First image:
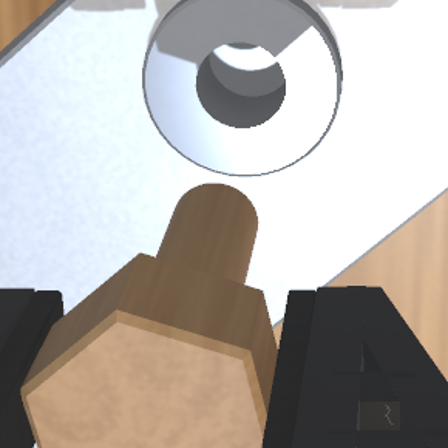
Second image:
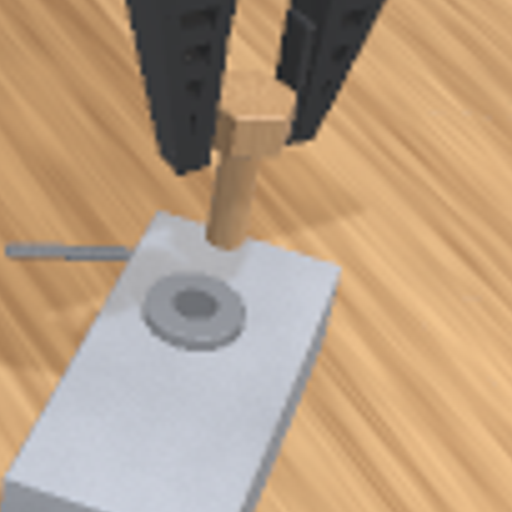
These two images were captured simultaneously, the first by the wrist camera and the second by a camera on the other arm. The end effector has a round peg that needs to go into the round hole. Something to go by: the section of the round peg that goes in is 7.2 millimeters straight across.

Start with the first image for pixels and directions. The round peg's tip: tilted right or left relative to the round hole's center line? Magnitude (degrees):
0 degrees
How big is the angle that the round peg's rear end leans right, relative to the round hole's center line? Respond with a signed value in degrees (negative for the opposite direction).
0
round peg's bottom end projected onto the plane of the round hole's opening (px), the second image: [209, 321]
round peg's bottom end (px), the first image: [215, 222]
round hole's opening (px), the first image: [241, 85]
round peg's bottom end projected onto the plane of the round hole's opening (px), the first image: [242, 136]
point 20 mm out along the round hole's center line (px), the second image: [209, 222]
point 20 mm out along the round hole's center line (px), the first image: [214, 162]
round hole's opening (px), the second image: [195, 304]
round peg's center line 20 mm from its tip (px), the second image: [240, 148]
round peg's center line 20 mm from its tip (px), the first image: [178, 340]
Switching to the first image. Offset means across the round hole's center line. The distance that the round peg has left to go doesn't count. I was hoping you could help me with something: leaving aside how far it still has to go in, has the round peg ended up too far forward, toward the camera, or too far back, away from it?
back
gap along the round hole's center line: 20.4 mm
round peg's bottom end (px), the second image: [225, 237]
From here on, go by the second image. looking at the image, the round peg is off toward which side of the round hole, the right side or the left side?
the right side
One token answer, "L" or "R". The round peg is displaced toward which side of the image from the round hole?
R
